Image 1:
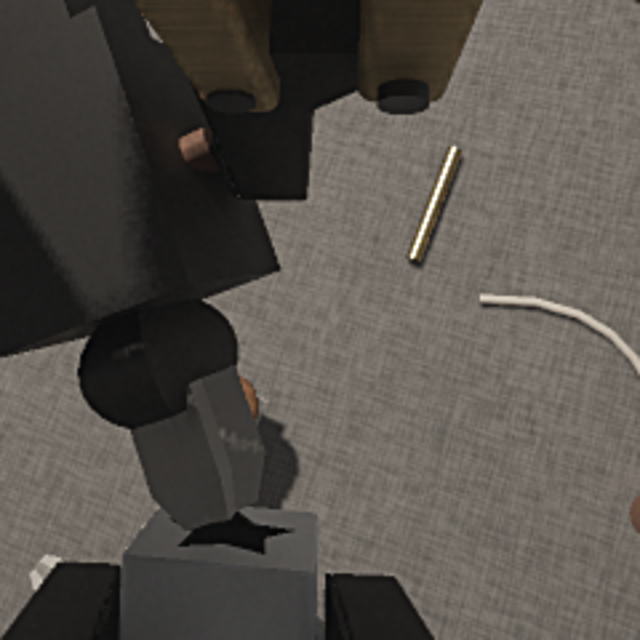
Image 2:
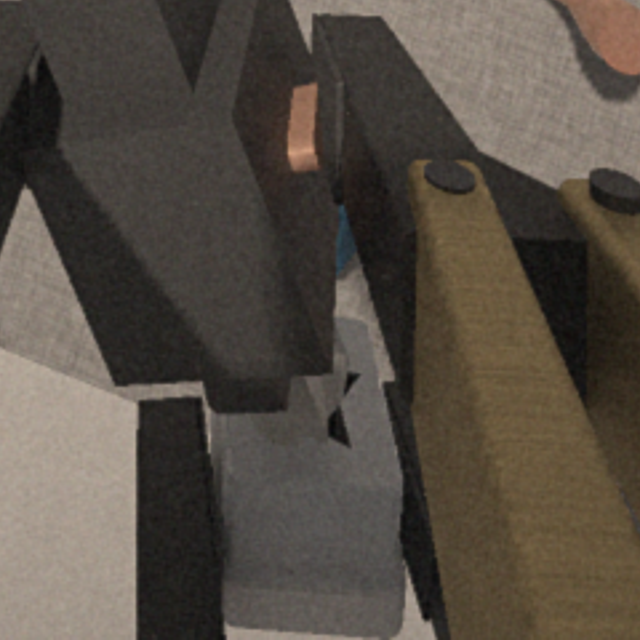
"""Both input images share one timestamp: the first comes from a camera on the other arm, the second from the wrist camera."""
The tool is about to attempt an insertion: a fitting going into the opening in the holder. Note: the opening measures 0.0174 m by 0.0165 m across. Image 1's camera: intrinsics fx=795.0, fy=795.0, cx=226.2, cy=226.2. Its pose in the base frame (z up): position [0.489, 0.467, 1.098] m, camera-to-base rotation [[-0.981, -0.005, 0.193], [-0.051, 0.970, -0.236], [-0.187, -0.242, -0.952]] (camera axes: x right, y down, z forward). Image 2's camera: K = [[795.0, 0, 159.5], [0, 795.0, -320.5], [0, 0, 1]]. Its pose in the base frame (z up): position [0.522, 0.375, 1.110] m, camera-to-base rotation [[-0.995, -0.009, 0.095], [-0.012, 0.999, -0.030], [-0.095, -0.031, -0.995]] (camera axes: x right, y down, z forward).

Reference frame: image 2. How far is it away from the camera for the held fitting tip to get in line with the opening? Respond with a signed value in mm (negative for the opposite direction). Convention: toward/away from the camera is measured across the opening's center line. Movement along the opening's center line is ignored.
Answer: 6.9
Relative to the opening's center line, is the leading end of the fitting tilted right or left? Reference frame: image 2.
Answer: Right
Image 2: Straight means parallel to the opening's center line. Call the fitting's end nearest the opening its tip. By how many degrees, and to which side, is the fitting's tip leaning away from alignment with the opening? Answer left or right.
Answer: 22 degrees, right
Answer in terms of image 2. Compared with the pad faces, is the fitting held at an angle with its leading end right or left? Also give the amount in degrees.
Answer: Right, 22 degrees
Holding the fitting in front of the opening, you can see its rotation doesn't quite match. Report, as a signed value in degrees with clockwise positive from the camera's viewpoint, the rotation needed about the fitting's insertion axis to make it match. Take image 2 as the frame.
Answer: -12 degrees
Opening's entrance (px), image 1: (229, 531)
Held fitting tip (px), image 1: (219, 514)
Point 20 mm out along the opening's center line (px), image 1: (235, 389)
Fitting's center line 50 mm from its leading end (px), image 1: (104, 168)
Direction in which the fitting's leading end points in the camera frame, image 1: [0.33, 0.94, -0.13]
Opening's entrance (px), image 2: (304, 390)
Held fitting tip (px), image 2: (308, 413)
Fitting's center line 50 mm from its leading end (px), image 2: (189, 117)
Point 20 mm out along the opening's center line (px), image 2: (310, 278)
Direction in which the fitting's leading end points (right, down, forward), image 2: [0.35, 0.93, 0.10]
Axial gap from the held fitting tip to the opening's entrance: 4.3 mm
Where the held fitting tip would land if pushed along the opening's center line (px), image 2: (307, 437)
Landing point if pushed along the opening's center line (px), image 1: (218, 547)
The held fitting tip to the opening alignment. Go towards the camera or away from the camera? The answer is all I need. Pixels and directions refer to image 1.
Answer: Away
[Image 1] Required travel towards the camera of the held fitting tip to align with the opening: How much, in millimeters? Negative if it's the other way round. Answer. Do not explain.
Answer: -6.8
